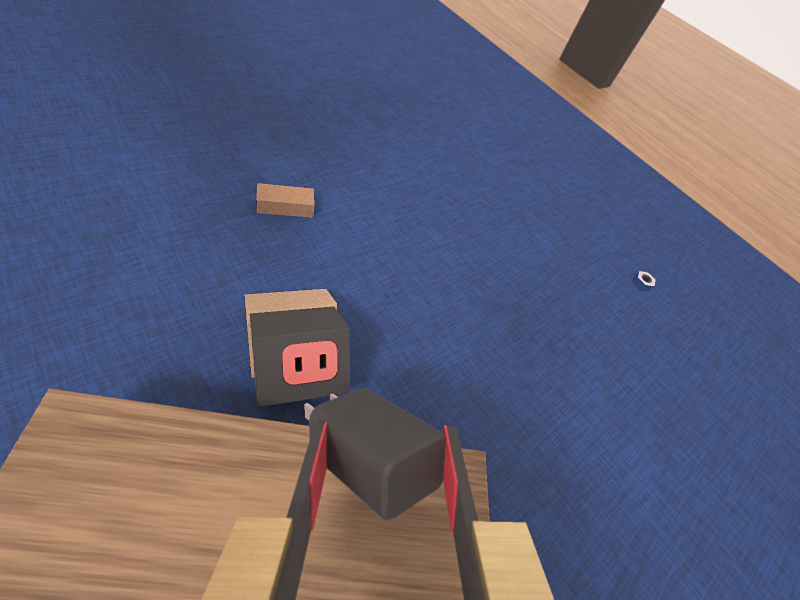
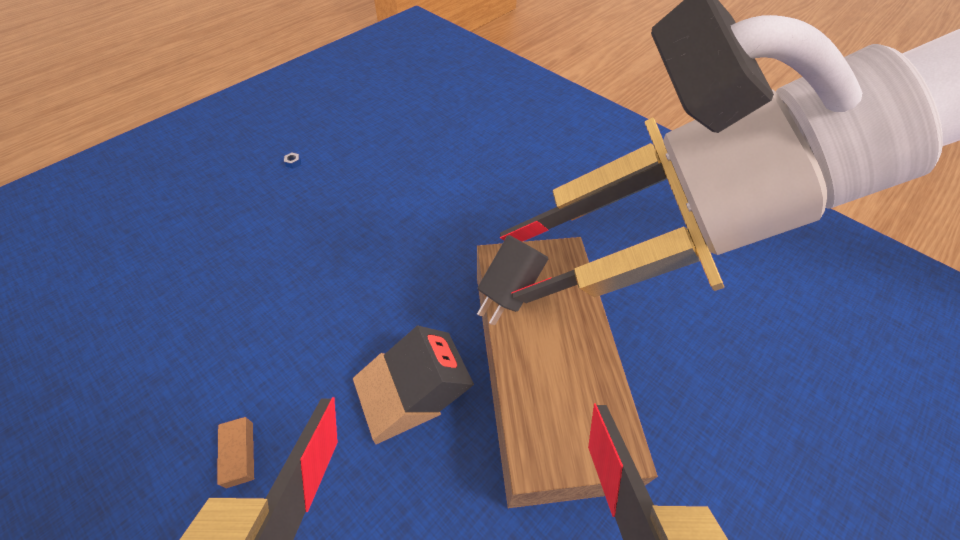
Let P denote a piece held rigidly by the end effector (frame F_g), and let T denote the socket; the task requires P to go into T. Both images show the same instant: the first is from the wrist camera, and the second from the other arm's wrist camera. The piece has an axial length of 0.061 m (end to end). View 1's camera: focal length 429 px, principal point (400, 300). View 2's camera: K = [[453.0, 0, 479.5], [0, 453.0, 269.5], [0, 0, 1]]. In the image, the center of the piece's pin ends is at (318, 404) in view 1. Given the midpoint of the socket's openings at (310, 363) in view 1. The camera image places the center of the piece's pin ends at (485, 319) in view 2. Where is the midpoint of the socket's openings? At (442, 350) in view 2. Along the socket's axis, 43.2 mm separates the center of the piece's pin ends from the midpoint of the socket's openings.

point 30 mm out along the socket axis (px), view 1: (321, 389)
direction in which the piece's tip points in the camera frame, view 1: [-0.68, -0.22, 0.70]
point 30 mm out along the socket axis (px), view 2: (470, 327)
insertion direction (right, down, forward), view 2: [-0.72, 0.63, 0.29]
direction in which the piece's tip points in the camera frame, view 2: [-0.49, 0.87, 0.08]
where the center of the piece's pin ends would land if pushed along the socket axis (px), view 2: (444, 354)
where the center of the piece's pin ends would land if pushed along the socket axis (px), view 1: (303, 363)
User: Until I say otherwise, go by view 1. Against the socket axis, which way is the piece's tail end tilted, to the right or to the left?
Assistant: right
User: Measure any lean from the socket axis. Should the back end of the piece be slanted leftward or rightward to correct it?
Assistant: It should be slanted leftward.
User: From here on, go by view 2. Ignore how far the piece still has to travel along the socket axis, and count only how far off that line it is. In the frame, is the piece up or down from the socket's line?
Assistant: It's down from the line in the frame.
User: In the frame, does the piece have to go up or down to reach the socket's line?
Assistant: It has to go up in the frame.
